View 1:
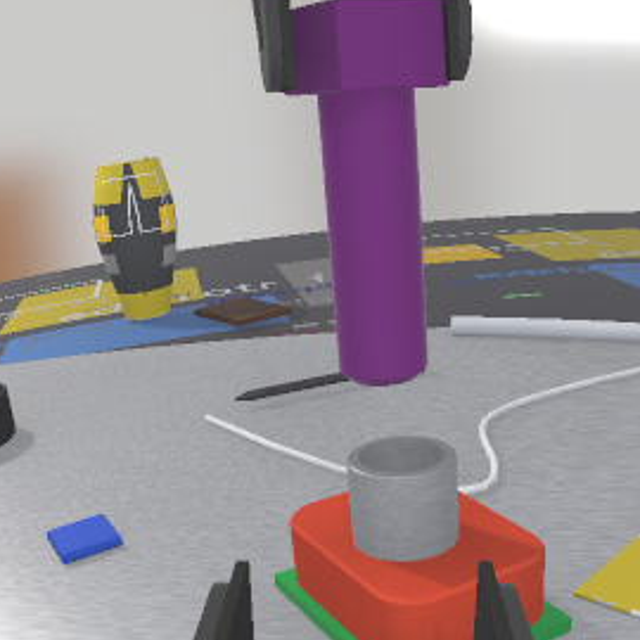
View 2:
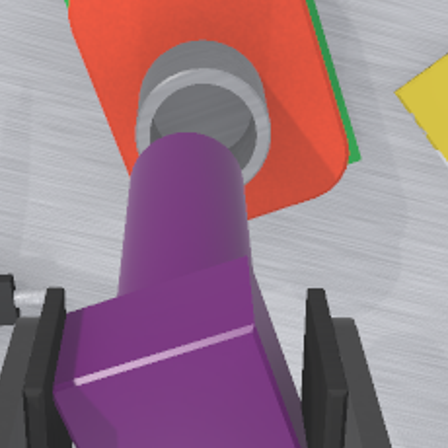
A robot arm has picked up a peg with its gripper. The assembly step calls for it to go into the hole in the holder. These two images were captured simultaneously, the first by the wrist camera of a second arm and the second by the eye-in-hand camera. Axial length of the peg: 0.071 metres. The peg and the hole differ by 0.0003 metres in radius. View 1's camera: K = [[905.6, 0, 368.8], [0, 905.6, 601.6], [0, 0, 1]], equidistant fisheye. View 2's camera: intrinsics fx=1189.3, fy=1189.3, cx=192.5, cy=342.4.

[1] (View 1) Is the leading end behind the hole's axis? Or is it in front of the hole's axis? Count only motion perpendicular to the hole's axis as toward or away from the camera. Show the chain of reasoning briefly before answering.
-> View 1: leading end at (384, 375), hole at (401, 455)
View 2: leading end at (186, 181), hole at (203, 136)
Let g be the gap along the axis, d the offset away from view 1's camera, and s the offset to the right in view 1
s ≈ -2.4 mm
In view 1 it looks 15.7 mm out along the axis: 0.92 g + 0.38 d = 15.7
In view 2 it looks 6.7 mm out along the axis: 0.32 g - 0.92 d + 0.22 s = 6.7
Solving: g = 17.8 mm, d = -1.7 mm
So: in front
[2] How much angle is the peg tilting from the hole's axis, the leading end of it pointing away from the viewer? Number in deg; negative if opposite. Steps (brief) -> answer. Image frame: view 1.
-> If it were straight, the peg would be seen about 73° from end-on
It's seen about 72° from end-on
Its rear end leans 73 - 72 = 1° toward the viewer, so its leading end points away from the viewer
So: +1
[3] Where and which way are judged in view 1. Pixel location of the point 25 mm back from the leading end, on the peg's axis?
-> (376, 248)
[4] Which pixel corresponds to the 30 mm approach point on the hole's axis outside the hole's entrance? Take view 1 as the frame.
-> (392, 311)
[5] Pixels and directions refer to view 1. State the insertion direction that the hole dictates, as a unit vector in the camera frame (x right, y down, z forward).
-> [0.07, 0.85, 0.52]
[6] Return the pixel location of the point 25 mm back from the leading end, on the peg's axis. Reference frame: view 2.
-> (186, 251)
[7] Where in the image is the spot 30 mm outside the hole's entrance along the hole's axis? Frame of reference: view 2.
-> (205, 204)
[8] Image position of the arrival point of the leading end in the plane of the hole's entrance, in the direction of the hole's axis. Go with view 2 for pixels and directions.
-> (186, 143)
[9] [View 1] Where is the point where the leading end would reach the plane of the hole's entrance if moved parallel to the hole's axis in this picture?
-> (389, 459)
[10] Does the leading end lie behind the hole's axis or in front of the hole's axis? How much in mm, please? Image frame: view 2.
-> 1.2 mm behind
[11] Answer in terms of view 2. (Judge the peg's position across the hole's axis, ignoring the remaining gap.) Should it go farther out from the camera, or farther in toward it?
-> Farther in toward the camera, 1.2 mm.
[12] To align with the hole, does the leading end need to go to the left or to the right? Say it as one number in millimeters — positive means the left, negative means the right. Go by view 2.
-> -2.7
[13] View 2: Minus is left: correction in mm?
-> 2.7 mm
